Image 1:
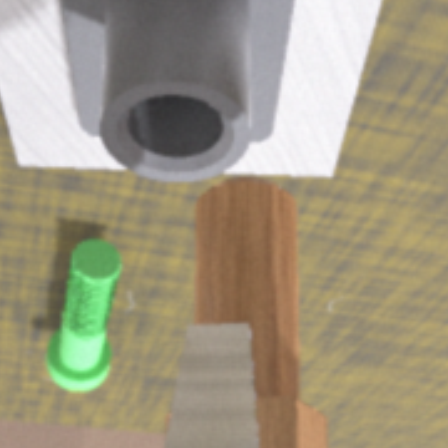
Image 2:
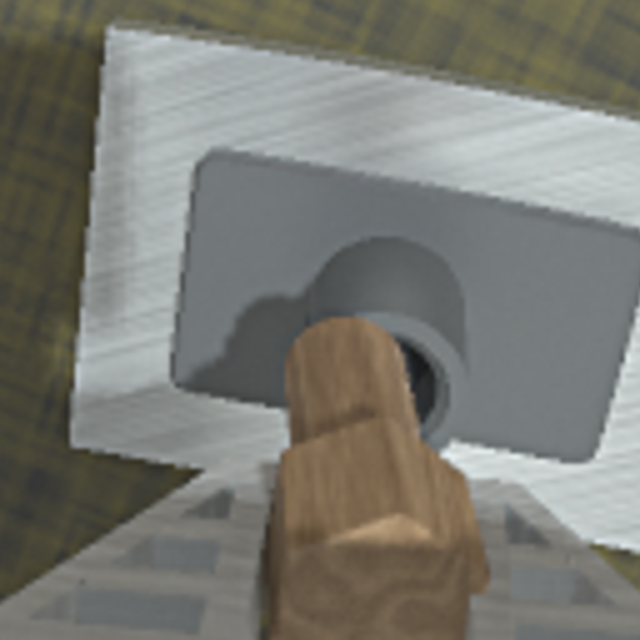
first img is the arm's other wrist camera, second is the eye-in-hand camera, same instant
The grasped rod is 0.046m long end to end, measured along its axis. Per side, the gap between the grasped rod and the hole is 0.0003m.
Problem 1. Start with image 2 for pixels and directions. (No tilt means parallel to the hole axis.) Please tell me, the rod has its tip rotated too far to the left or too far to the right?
Too far to the left.
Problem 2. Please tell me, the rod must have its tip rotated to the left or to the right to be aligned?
To the right.
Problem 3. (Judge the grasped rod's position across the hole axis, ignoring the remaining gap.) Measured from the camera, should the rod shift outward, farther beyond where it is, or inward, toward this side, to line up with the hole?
Outward
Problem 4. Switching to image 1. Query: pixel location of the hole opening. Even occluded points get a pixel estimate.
(175, 136)
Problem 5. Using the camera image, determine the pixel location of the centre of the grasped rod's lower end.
(245, 196)
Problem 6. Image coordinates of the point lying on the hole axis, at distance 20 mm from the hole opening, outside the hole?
(172, 261)
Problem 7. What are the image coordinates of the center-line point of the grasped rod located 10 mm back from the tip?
(246, 268)
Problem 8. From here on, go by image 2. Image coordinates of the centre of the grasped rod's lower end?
(343, 365)
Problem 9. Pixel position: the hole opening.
(381, 394)
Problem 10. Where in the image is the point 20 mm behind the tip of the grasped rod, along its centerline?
(357, 457)
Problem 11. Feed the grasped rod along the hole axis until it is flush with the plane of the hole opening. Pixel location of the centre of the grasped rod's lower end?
(349, 315)
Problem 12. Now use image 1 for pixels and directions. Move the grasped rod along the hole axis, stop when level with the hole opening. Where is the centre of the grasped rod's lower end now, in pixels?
(245, 111)
